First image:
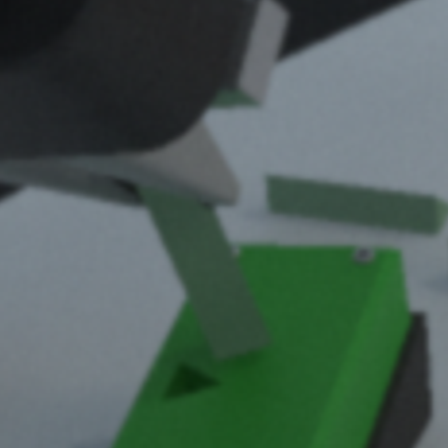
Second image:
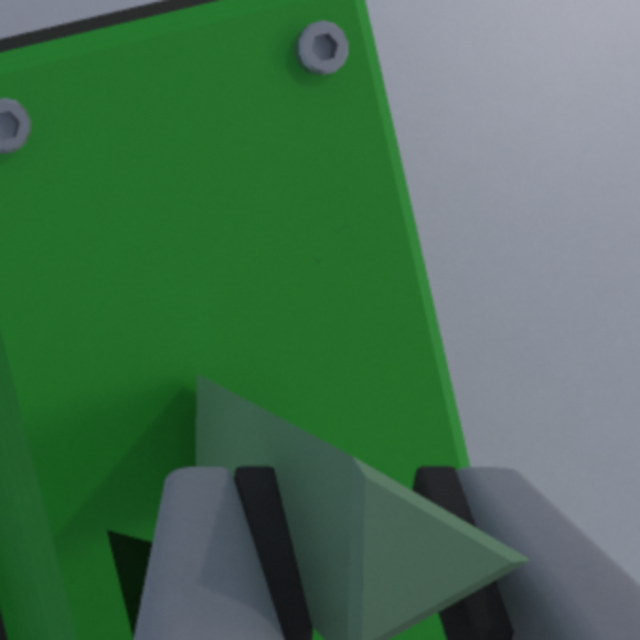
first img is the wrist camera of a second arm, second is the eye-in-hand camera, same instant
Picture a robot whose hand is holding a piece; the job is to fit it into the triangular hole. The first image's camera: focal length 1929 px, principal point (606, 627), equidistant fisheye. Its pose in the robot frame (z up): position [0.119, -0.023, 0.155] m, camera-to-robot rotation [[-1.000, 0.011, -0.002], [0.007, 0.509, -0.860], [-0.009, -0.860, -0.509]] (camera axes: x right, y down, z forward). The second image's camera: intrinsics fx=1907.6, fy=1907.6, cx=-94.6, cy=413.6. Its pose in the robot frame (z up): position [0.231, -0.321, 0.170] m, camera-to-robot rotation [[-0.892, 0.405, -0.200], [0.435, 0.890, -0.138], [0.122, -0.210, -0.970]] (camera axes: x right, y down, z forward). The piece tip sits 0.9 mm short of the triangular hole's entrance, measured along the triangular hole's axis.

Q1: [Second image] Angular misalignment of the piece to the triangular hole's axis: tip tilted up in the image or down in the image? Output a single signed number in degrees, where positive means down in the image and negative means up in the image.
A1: -6
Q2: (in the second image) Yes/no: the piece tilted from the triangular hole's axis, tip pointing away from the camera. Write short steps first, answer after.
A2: If it were straight, the piece would be seen about 21° from end-on
It's seen about 12° from end-on
Its rear end leans 21 - 12 = 9° towards the camera, so its tip points away from the camera
Answer: Yes
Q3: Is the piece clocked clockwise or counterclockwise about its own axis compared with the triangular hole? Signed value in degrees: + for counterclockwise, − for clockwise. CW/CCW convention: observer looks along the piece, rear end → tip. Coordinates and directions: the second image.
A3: -14
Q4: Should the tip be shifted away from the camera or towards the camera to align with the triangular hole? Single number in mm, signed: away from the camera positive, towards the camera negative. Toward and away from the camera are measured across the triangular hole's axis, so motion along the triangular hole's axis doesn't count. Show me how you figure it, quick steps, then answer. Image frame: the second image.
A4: The second image: tip at (234, 440), triangular hole at (162, 588)
The first image: tip at (246, 345), triangular hole at (187, 382)
Let g be the gap along the axis, d the offset away from the second image's camera, and s the offset downward in the second image
s ≈ -12.4 mm
In the second image it looks 0.7 mm out along the axis: 0.35 g + 0.93 d + 0.11 s = 0.7
In the first image it looks 3.8 mm out along the axis: 0.8 g - 0.5 d - 0.33 s = 3.8
Solving: g = 0.8 mm, d = 1.9 mm
Answer: -1.9
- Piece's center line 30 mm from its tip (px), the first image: (182, 202)
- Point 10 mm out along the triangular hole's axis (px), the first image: (176, 335)
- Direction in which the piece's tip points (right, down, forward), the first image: [0.25, 0.69, 0.68]
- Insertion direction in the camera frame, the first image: [0.05, 0.70, 0.72]
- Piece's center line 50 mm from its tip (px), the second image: (403, 555)
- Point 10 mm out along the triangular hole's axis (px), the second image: (208, 607)
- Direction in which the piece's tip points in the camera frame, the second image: [0.00, -0.10, 0.99]
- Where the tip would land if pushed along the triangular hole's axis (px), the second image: (230, 440)
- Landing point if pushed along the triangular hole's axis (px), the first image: (247, 348)
